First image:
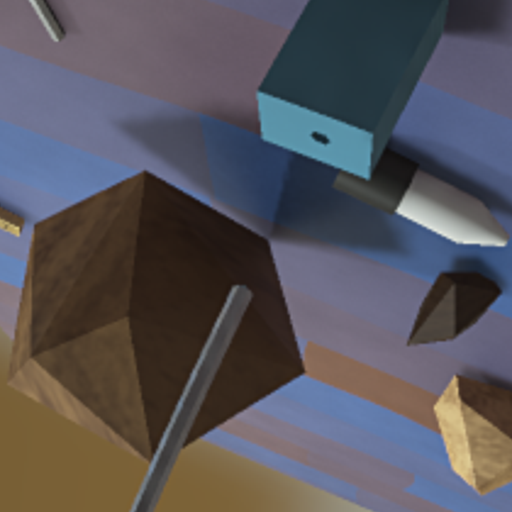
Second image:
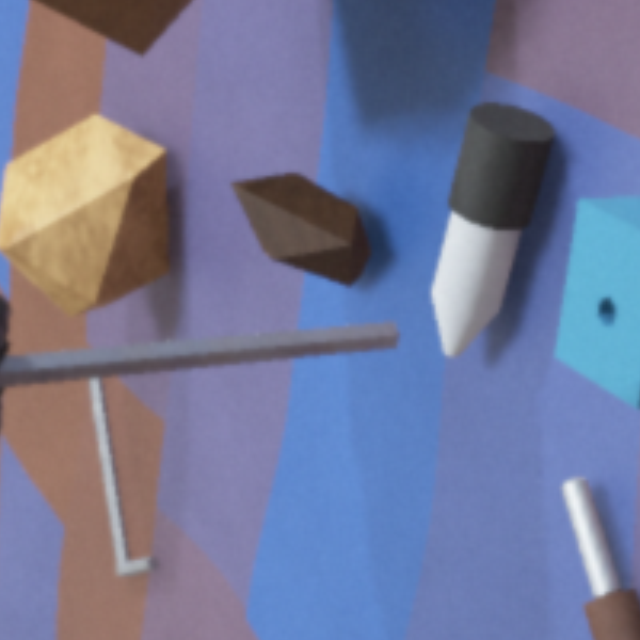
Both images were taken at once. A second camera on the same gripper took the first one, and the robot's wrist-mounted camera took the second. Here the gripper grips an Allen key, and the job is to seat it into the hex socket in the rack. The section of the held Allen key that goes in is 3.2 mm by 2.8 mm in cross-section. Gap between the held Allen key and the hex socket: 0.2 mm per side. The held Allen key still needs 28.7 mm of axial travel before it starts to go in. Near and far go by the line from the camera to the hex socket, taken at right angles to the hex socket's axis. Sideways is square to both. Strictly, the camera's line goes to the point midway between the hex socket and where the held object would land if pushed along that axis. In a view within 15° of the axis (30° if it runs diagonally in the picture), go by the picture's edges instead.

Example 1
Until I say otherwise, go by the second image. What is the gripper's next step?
Turn the Allen key 7.4 degrees anticlockwise, as seen from its back end. Shift the Allen key 0.6 mm away from the viewer. Then push it straight in.
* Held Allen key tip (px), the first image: (243, 289)
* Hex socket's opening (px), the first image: (320, 138)
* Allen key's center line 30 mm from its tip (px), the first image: (160, 468)
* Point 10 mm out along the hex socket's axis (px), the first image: (294, 189)
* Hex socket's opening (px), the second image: (606, 311)
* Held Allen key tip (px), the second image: (392, 335)
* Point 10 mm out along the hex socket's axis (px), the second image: (535, 318)
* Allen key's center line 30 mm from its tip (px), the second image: (118, 361)
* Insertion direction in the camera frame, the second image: [0.82, -0.09, 0.56]
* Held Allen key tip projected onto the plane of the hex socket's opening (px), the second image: (610, 314)
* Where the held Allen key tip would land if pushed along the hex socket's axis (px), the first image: (320, 136)
